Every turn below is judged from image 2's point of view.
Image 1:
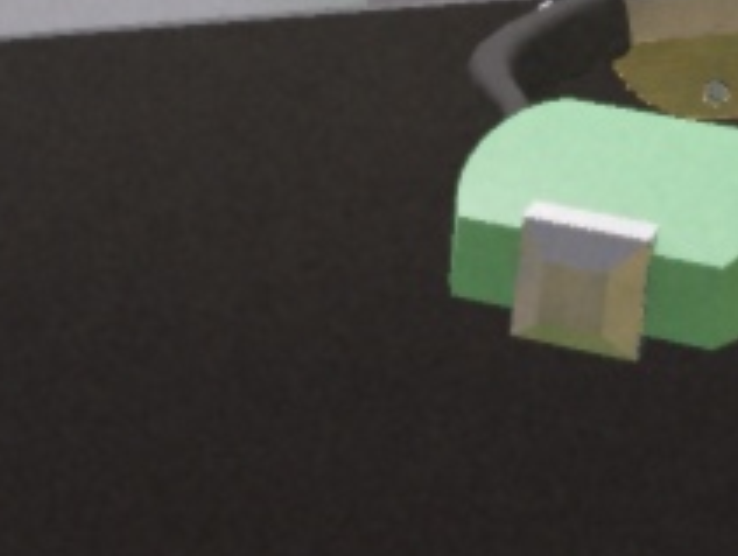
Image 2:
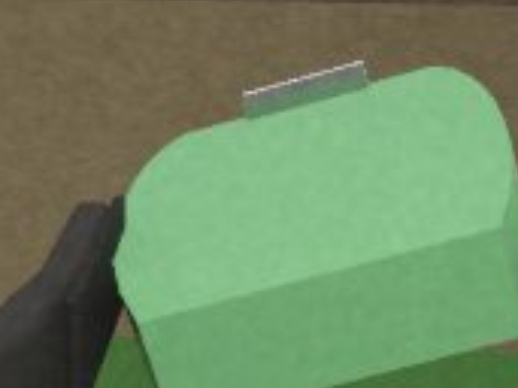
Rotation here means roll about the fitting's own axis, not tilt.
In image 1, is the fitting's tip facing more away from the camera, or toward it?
toward
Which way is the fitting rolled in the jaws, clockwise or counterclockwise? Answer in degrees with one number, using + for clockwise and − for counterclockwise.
-16
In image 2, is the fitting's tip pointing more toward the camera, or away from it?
away
